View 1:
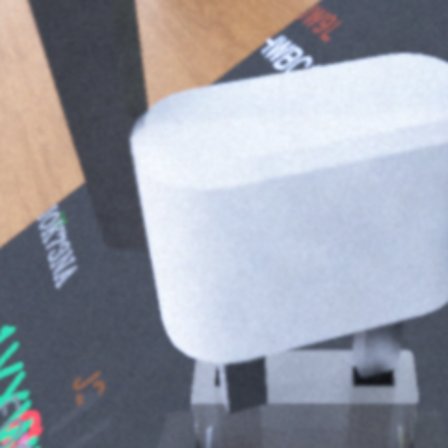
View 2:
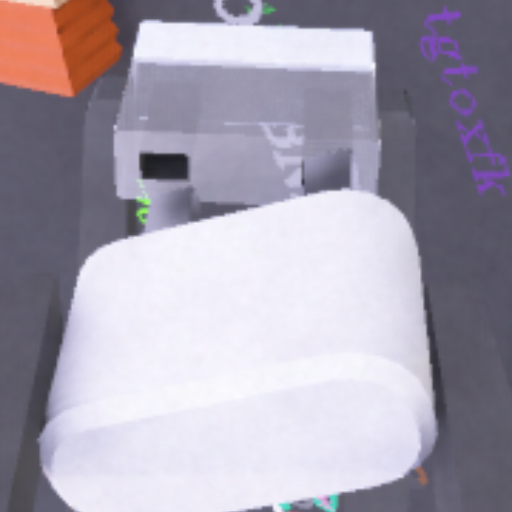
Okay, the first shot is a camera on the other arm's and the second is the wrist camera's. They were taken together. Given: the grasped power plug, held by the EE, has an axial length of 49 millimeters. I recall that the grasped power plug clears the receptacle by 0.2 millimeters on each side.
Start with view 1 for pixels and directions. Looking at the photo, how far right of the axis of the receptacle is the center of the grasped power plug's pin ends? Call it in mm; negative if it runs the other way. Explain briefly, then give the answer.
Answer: Leading end at (311, 383), receptacle at (304, 376)
Gap along the axis ≈ 0.2 mm
Pushed straight in, it lands at (311, 384)
Its miss has a component of 6.6 px right
Scale that way ≈ 6.26 px/mm
Offset = 6.6 / 6.26 = 1.1 mm
=> 1.1

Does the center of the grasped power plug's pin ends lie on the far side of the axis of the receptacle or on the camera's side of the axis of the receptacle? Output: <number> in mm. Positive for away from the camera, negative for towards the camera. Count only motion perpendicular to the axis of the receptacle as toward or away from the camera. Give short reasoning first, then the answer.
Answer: View 1: leading end at (311, 383), receptacle at (304, 376)
View 2: leading end at (253, 181), receptacle at (246, 170)
Let g be the gap along the axis, d the offset away from view 1's camera, and s the offset to the right in view 1
s ≈ 1.1 mm
In view 1 it looks -1.2 mm out along the axis: 0.66 g + 0.75 d = -1.2
In view 2 it looks 1.4 mm out along the axis: 0.58 g - 0.82 d - 0.03 s = 1.4
Solving: g = 0.1 mm, d = -1.7 mm
=> -1.7

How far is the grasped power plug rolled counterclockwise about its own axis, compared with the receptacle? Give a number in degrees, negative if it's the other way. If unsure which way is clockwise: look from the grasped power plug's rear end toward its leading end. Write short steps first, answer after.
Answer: Across its leading end, its midline runs from (225, 406) to (392, 361)
Matched to the receptacle, that would run from (222, 383) to (400, 383)
So it's rolled about 20° counterclockwise
=> 20

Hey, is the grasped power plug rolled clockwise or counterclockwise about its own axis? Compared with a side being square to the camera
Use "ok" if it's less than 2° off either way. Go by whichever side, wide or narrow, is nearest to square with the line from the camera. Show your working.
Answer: Across its leading end, its midline runs from (225, 406) to (392, 361)
Square to the camera, that would run from (222, 382) to (400, 384)
So it's rolled about 20° counterclockwise
=> Counterclockwise

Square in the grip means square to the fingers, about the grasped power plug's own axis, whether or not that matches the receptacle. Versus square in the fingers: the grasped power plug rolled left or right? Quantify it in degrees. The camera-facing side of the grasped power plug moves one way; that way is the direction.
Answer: Right, 20°

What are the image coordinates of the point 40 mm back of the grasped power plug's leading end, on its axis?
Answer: (313, 170)

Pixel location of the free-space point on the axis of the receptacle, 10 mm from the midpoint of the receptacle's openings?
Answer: (304, 332)

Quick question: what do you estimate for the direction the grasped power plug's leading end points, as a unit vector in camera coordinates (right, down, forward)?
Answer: [0.00, 0.69, 0.72]

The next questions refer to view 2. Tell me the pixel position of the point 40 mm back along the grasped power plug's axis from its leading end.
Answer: (237, 394)

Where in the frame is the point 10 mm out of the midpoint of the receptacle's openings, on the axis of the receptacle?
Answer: (242, 215)

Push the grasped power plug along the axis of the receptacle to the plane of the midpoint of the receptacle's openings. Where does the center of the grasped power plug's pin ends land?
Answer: (253, 181)

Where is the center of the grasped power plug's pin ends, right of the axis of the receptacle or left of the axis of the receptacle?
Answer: Right

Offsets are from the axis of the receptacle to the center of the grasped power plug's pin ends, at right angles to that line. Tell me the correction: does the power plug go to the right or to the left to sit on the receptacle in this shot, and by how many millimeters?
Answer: To the left, 1.1 millimeters
